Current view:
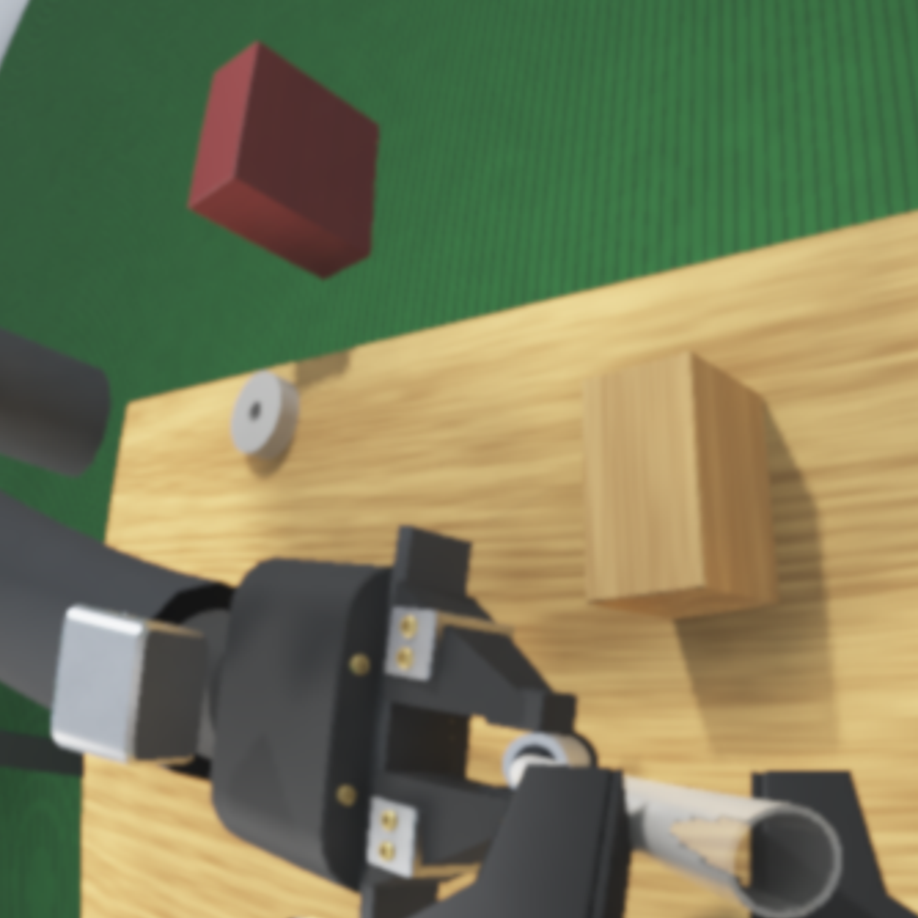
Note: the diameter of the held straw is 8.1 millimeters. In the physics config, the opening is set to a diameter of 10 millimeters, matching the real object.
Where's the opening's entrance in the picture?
[535, 765]

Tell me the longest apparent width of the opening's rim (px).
46

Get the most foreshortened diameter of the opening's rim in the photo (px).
43

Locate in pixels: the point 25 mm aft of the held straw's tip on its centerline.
[543, 779]

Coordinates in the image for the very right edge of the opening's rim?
[557, 767]

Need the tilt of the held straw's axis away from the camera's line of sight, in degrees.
6

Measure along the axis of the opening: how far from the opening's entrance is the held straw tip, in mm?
Can't tell exactly when looking along the axis: about 0 to 11 mm. A look from the side would help.

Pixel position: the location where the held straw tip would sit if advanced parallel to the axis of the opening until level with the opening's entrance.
[532, 773]

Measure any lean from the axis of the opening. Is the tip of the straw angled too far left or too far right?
Too far left

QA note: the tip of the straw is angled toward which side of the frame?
Left

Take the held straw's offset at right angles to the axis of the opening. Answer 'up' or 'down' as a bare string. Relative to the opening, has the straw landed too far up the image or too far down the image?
down

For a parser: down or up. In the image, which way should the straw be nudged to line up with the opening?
up
